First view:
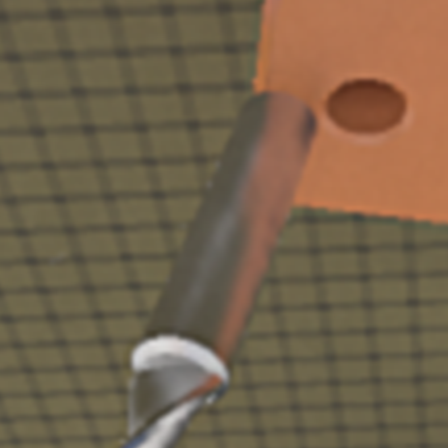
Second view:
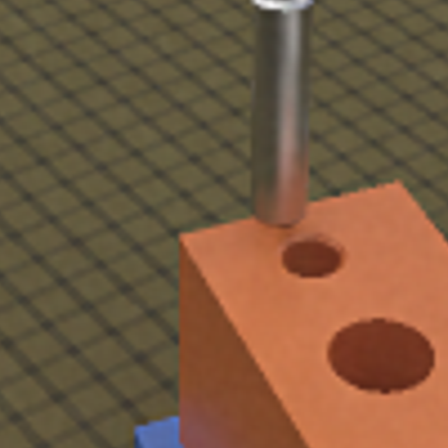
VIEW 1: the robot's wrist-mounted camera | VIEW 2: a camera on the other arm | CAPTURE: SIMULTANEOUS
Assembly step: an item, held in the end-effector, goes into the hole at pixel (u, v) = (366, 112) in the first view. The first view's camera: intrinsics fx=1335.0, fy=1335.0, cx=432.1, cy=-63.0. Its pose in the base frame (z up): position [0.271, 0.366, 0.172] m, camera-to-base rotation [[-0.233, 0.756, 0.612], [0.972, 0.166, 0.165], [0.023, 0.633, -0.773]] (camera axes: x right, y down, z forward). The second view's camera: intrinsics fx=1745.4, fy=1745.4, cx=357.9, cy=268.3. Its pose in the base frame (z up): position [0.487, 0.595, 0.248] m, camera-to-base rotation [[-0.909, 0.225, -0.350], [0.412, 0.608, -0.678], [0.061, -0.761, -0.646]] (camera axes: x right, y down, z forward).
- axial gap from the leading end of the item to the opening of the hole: 1 mm
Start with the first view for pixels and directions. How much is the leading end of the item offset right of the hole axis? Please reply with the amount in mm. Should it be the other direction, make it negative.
-10
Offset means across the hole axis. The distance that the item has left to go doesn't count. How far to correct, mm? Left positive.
-10 mm
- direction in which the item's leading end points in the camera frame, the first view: [0.16, -0.53, 0.83]
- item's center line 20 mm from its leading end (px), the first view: [235, 232]
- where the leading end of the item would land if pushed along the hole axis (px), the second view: [278, 221]
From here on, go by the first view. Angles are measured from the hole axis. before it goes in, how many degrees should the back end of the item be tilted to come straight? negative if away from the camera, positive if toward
-5.9°
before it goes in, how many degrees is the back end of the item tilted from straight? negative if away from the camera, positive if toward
+5.9°
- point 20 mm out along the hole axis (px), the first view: [363, 243]
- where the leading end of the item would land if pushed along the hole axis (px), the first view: [281, 110]
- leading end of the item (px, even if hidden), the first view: [281, 116]
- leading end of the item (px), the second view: [278, 216]
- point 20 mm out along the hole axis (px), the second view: [316, 160]
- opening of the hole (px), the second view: [311, 254]
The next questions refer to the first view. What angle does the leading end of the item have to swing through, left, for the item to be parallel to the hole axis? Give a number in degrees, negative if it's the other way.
11.0
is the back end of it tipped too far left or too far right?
left
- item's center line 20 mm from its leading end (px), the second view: [280, 109]
